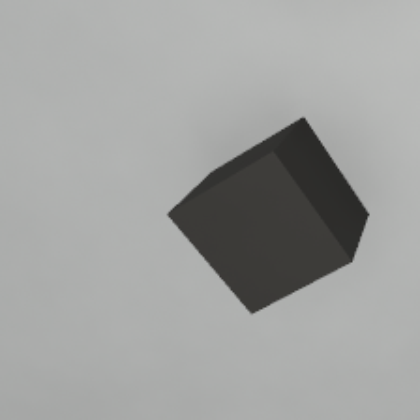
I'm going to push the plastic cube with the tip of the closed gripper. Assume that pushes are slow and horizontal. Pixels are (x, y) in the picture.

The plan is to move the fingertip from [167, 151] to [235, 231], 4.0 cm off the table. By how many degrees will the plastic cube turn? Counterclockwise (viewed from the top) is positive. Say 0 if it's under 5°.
29
